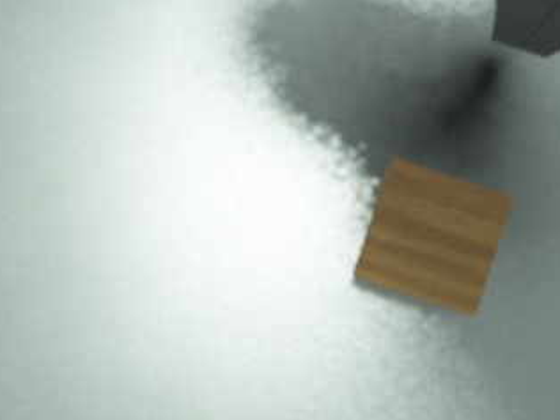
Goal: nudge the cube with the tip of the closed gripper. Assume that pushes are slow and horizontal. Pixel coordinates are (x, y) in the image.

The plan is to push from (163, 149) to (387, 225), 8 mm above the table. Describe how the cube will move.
It slides along with almost no turn.
